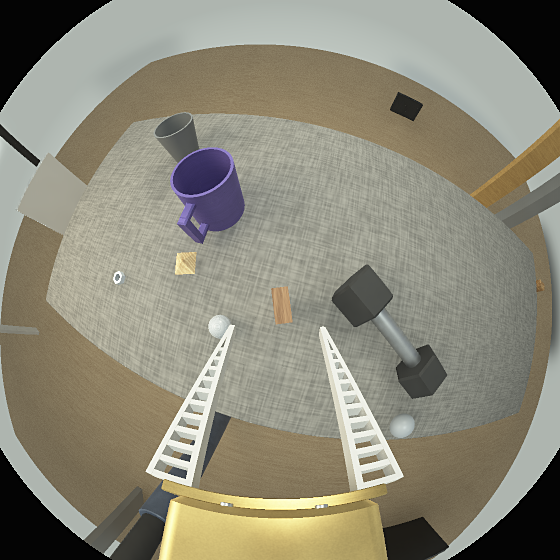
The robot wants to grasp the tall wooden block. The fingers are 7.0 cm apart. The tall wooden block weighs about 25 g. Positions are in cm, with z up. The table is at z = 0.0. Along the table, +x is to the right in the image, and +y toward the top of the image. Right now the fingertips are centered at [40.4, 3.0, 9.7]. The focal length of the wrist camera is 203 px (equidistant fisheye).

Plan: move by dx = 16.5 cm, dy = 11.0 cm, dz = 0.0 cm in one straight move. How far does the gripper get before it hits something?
About 3.9 cm
